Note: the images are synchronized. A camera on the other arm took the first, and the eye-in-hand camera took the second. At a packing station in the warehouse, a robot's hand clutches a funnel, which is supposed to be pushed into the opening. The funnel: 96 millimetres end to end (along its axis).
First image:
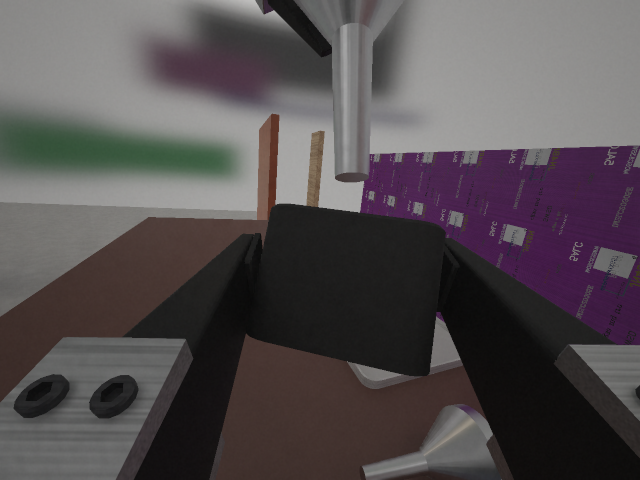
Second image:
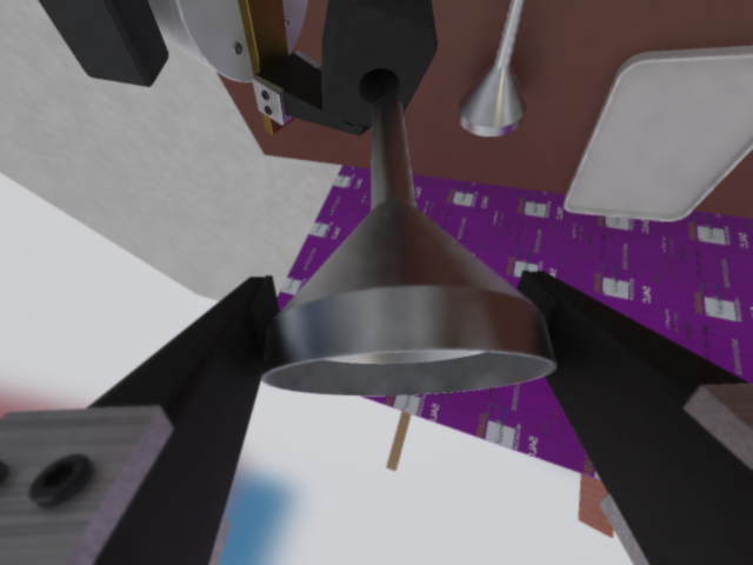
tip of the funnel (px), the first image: (351, 177)
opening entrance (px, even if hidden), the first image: (361, 228)
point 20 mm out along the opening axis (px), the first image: (370, 168)
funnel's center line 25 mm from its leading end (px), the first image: (351, 104)
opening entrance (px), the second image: (379, 87)
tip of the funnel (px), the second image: (387, 109)
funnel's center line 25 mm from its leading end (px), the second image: (390, 160)
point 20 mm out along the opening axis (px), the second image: (382, 129)
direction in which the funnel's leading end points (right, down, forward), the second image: [-0.03, -0.90, 0.43]
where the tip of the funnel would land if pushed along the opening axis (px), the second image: (384, 75)
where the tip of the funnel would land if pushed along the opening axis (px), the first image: (343, 225)
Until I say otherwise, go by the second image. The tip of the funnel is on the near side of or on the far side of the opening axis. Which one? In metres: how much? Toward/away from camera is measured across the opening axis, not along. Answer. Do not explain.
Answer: 0.0051 m to the near side
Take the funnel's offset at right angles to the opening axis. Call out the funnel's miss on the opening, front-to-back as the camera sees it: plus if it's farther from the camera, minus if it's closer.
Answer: -5.1 mm
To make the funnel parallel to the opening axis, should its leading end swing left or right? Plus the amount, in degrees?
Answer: 0.9 deg left
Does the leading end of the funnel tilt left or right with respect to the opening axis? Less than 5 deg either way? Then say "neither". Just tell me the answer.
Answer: neither
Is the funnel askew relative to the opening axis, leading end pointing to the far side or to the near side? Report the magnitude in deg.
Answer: 9.9 deg to the far side
